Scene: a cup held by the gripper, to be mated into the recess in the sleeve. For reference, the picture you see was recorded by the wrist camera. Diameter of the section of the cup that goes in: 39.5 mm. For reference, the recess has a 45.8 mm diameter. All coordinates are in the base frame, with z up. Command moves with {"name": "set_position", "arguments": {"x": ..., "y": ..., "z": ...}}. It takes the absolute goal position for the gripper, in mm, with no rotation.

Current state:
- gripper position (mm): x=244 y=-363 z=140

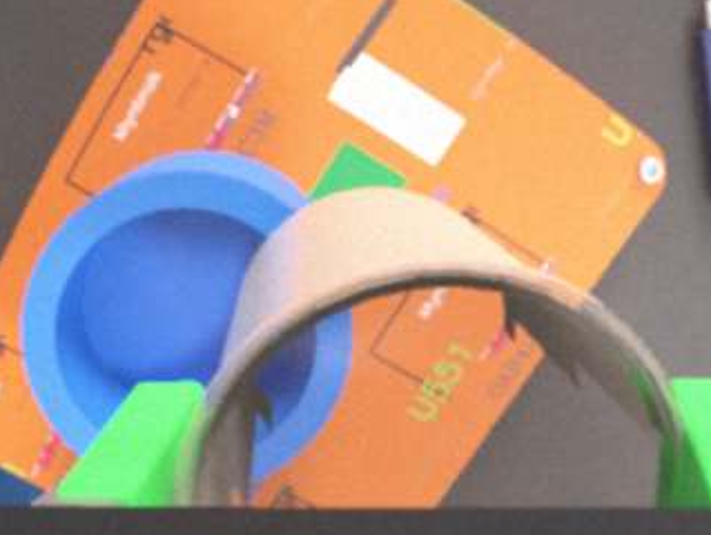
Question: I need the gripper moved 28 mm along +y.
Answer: {"name": "set_position", "arguments": {"x": 244, "y": -335, "z": 140}}
